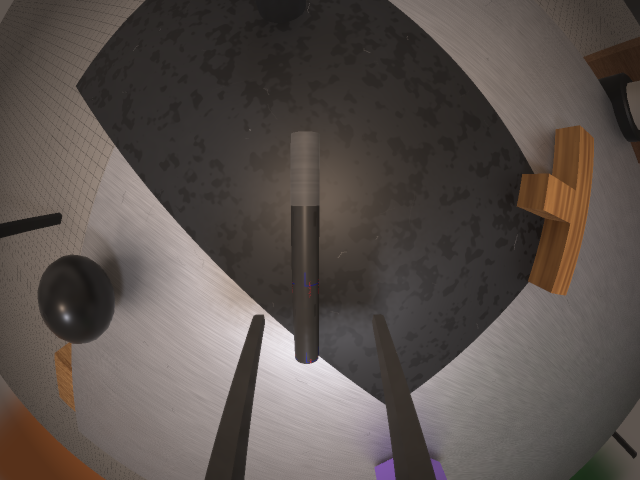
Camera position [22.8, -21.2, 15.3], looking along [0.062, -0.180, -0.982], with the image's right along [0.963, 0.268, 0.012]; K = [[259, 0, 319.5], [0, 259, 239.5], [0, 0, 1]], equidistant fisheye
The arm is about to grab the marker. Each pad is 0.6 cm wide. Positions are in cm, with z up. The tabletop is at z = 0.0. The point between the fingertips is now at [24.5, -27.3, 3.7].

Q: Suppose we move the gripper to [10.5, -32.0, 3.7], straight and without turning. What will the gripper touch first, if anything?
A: The ball

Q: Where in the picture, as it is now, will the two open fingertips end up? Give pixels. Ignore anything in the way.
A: [77, 305] and [126, 316]
